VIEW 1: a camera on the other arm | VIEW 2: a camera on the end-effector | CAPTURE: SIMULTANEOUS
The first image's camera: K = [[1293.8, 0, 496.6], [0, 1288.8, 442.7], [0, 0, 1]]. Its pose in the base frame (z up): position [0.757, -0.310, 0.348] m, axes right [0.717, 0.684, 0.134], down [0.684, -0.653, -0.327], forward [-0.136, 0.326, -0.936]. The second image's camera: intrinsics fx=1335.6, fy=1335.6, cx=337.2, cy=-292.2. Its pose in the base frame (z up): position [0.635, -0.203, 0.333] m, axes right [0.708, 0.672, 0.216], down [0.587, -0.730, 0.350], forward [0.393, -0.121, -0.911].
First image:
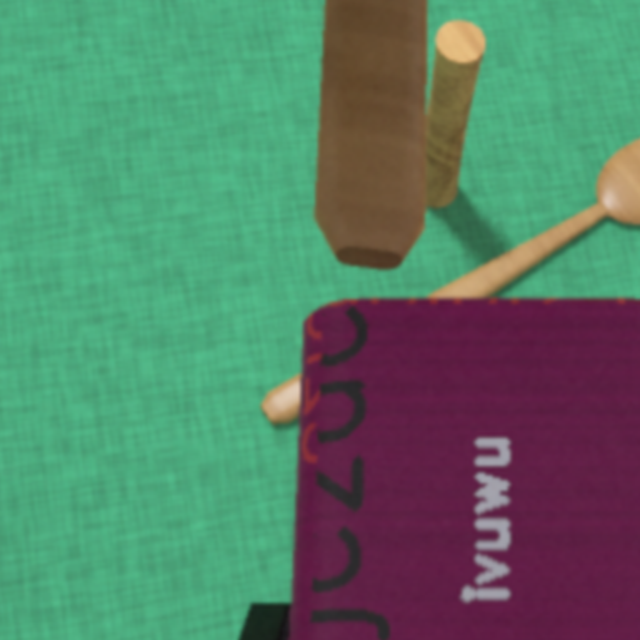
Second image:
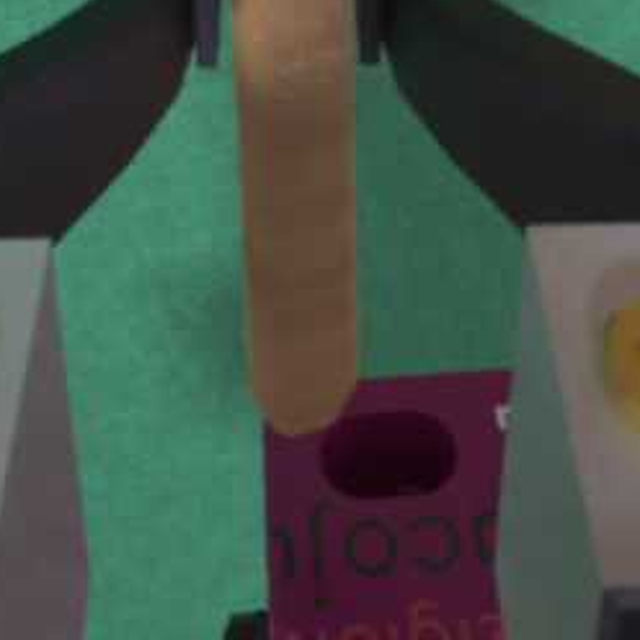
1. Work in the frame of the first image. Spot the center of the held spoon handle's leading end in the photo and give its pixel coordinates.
(368, 258)
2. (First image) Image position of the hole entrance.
(460, 371)
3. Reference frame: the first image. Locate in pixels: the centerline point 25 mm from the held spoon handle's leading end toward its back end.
(375, 41)
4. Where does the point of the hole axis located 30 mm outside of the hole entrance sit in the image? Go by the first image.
(462, 82)
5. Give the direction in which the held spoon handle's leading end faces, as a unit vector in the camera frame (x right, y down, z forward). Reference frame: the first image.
[0.01, 0.92, -0.39]
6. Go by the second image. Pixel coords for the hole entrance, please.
(388, 453)
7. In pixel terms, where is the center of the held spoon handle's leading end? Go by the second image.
(305, 416)
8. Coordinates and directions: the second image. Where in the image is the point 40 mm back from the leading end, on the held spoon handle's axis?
(292, 43)
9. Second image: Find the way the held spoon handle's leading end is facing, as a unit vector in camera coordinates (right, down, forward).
[0.02, 0.95, 0.30]
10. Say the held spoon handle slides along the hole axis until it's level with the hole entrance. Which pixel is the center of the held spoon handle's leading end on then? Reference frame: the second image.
(306, 487)
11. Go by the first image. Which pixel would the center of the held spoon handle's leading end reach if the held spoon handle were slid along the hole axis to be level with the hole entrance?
(365, 361)
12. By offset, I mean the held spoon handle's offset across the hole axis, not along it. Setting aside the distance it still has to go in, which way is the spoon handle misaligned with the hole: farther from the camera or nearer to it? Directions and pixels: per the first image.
Nearer
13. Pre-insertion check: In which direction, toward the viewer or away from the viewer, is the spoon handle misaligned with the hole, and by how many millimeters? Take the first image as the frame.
Toward the viewer, 2.3 mm
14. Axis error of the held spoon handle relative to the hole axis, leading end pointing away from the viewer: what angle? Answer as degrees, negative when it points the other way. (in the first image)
-7
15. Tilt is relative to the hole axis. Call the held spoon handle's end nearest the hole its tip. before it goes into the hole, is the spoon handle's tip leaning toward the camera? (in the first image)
yes
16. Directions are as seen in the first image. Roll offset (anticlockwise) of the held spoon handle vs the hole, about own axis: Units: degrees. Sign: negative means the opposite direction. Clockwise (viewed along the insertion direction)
16
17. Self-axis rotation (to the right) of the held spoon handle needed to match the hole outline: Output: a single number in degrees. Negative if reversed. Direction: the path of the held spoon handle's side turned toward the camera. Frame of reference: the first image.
-16
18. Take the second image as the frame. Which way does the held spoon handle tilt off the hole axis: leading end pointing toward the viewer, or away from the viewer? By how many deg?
toward, 7 degrees
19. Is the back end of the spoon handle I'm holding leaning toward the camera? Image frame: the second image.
No.
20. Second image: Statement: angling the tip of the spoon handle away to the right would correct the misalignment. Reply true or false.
false
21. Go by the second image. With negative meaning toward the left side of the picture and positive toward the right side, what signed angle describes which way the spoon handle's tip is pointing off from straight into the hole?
+2°
